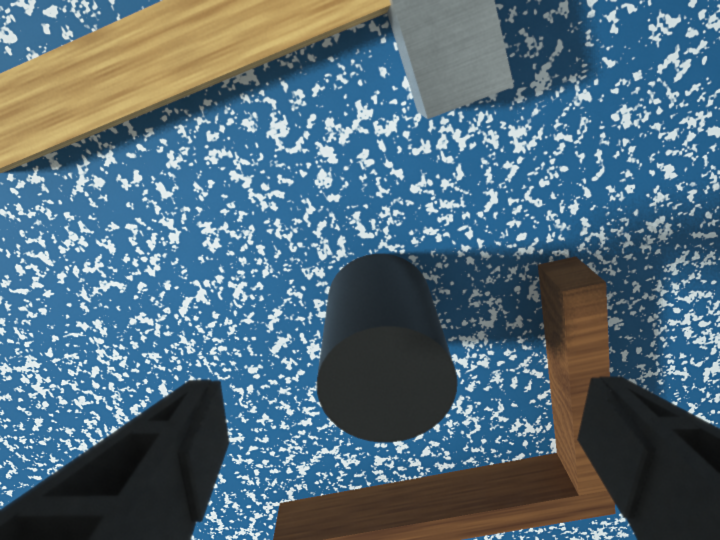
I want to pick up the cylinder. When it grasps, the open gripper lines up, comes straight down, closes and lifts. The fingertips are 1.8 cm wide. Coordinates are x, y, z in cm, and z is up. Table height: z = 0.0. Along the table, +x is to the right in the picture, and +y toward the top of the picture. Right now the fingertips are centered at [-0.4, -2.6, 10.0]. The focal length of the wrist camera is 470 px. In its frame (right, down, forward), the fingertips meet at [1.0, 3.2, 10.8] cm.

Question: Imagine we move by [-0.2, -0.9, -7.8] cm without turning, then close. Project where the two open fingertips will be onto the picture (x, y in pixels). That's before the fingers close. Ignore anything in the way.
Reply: [274, 296] and [485, 295]

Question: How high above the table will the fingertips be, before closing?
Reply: 2.3 cm

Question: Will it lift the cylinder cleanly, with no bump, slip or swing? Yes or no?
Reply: Yes

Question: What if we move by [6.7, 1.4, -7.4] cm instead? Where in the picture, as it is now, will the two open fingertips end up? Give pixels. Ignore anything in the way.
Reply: [458, 245] and [684, 243]

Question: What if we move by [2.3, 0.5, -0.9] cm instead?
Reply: [329, 372] and [667, 369]

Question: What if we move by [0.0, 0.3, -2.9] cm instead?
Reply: [251, 337] and [539, 334]

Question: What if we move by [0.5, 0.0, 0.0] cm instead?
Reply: [249, 412] and [606, 409]

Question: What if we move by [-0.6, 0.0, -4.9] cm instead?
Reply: [245, 311] and [497, 309]

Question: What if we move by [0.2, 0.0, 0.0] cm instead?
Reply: [236, 411] and [593, 408]
